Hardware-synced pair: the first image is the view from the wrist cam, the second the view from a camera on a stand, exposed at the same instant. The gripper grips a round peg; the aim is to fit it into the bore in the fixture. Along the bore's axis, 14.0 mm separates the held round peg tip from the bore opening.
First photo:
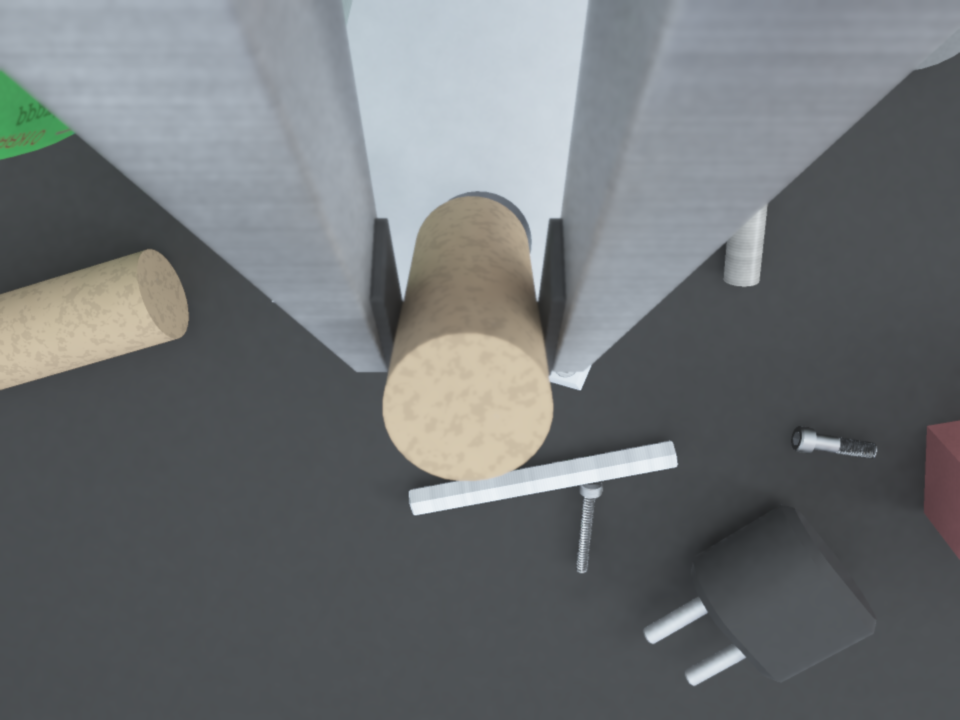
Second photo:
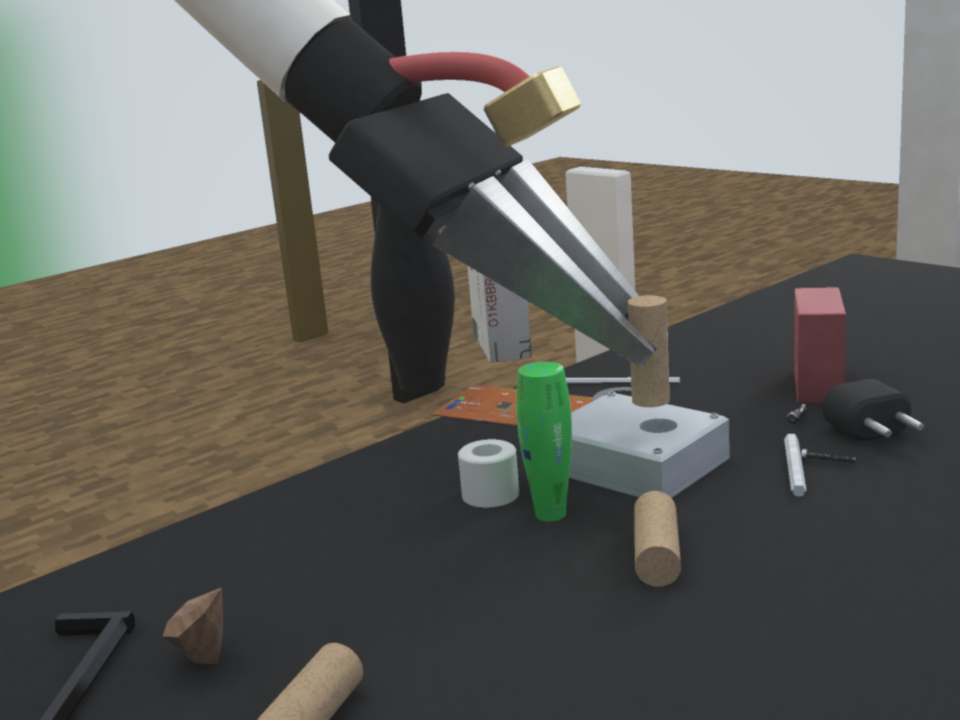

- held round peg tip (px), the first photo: (471, 252)
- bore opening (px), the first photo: (478, 243)
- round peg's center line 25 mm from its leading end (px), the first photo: (470, 310)
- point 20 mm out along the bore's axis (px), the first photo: (478, 283)
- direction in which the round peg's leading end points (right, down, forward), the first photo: [0.00, -0.45, 0.89]
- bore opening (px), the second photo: (658, 425)
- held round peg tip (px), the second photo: (650, 400)
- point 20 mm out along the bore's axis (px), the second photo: (657, 389)
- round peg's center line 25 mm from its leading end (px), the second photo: (649, 354)
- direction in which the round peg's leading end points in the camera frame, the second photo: [0.08, 0.94, 0.32]
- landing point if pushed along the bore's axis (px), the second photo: (651, 425)
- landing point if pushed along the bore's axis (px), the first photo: (472, 226)

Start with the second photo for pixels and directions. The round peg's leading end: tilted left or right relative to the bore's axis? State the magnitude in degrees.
0°
